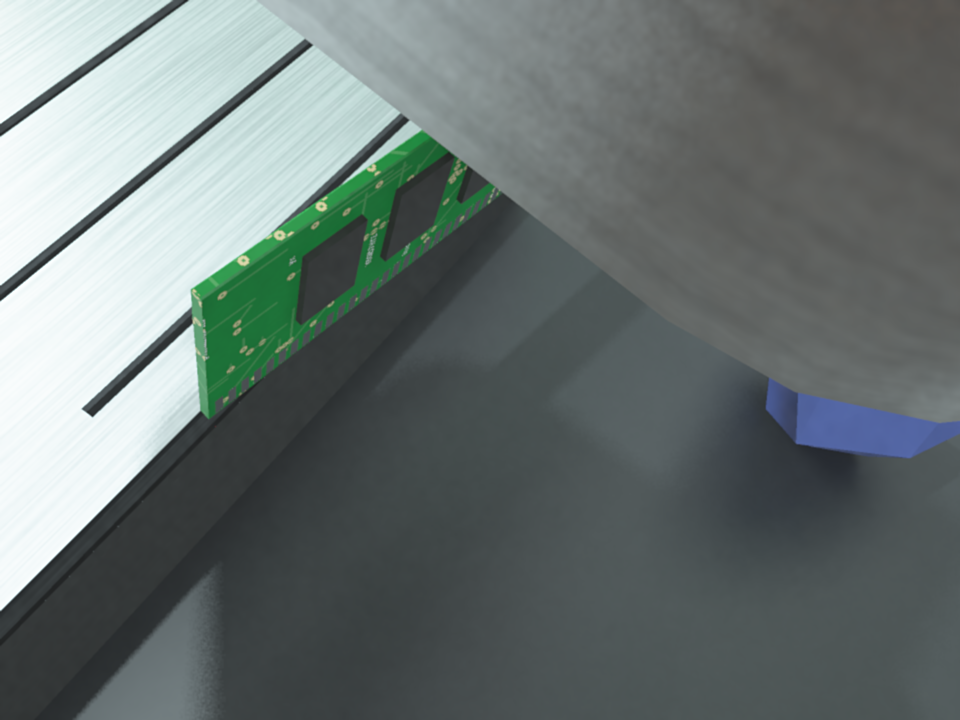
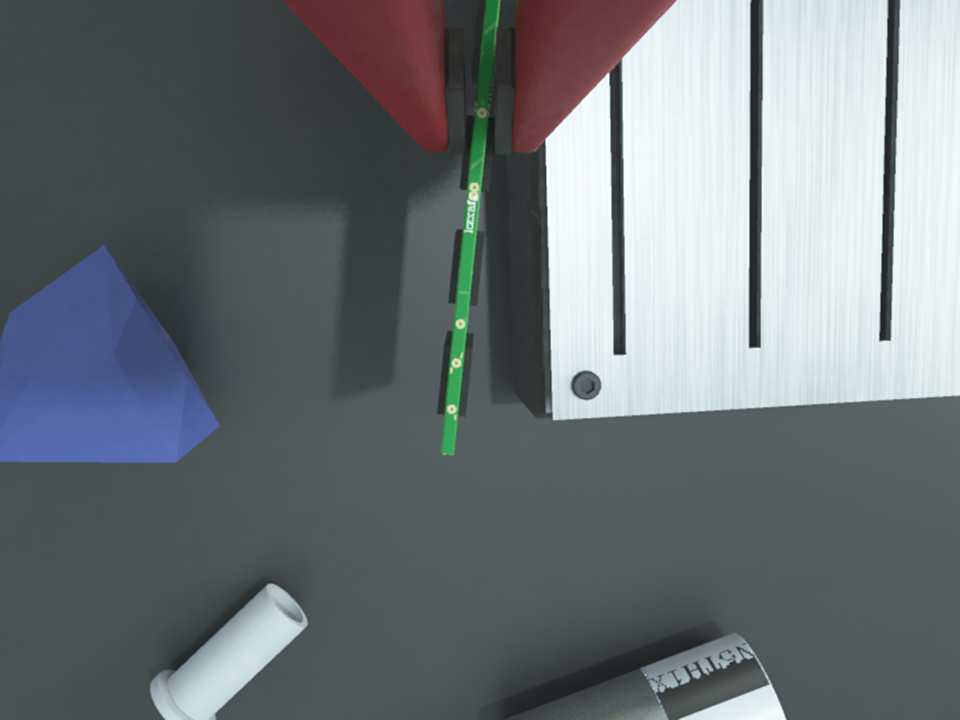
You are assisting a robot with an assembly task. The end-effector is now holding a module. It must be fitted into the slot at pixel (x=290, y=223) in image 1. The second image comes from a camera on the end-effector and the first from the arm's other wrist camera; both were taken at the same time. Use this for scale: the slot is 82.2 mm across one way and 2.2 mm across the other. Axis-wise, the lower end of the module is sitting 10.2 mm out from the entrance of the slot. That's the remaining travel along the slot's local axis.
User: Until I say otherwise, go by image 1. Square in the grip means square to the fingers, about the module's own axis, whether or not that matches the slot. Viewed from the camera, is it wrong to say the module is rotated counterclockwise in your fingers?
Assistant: Yes
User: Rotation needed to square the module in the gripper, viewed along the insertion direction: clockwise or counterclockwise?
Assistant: Counterclockwise
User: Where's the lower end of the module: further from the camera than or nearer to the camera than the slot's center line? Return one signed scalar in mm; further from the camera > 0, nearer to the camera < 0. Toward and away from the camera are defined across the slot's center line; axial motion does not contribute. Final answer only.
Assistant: -10
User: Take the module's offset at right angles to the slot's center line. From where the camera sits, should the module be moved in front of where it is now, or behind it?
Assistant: behind
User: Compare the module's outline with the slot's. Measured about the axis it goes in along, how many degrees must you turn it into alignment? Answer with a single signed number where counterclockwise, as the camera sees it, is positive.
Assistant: +8 degrees
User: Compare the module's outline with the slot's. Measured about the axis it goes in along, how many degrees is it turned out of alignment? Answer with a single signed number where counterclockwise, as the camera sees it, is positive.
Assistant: -8 degrees
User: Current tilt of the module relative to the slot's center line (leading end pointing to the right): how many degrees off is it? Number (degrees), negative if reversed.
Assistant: -6
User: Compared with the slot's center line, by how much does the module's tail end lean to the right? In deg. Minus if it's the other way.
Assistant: +6
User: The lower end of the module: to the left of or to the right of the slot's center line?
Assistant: Right
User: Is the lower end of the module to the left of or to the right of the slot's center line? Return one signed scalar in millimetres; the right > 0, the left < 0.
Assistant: +21
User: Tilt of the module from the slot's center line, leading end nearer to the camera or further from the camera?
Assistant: Further
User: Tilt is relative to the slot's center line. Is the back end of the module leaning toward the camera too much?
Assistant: Yes
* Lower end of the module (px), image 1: (436, 237)
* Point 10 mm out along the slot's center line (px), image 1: (287, 180)
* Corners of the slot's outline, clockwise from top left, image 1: (88, 401), (439, 76), (450, 82), (100, 410)
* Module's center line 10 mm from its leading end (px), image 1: (449, 197)
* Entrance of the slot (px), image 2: (616, 93)
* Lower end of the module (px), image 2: (481, 127)
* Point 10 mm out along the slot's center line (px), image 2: (633, 86)
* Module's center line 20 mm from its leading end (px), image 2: (482, 115)
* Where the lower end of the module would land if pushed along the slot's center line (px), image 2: (473, 132)
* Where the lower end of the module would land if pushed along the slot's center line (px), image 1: (431, 278)
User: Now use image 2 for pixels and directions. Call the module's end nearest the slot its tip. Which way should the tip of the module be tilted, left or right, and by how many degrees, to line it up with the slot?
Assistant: Left, 7 degrees
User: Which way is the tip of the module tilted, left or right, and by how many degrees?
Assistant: Right, 7 degrees
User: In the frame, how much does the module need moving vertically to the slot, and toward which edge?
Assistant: 6 mm, toward the top edge
